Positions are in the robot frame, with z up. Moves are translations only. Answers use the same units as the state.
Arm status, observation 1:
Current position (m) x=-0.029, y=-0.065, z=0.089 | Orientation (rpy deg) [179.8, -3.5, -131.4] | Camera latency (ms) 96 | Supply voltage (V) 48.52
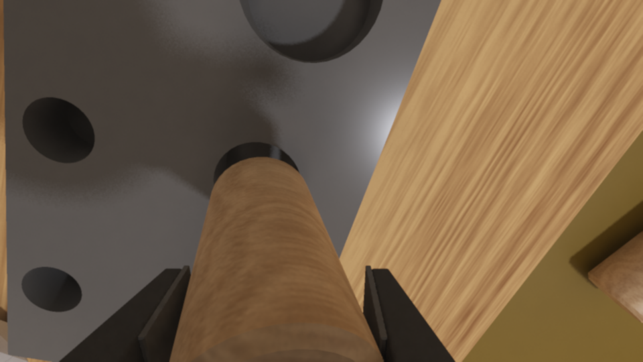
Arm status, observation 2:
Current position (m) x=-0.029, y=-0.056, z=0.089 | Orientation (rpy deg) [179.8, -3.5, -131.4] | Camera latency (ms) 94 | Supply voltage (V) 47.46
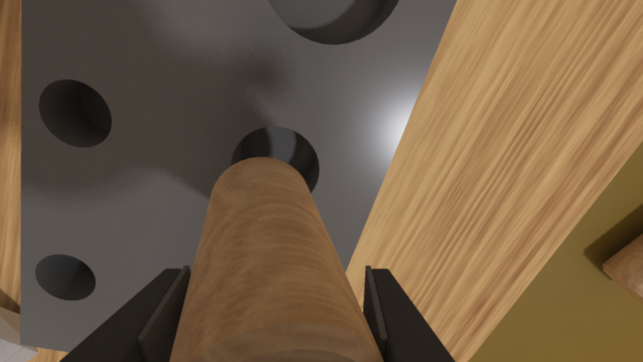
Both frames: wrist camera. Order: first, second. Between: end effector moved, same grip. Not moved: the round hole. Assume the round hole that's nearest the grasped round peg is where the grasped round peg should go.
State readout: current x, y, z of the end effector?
x=-0.029, y=-0.056, z=0.089
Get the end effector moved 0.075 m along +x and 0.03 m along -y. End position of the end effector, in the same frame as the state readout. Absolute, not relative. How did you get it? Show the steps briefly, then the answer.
Now at x=-0.029, y=-0.056, z=0.089
Move by x=0.075, y=-0.030, z=0.000
x: -0.029 + 0.075 = 0.046
y: -0.056 - 0.030 = -0.086
z: 0.089 + 0.000 = 0.089
So: x=0.046, y=-0.086, z=0.089
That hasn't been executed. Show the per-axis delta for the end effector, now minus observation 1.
x=0.000, y=0.009, z=0.000
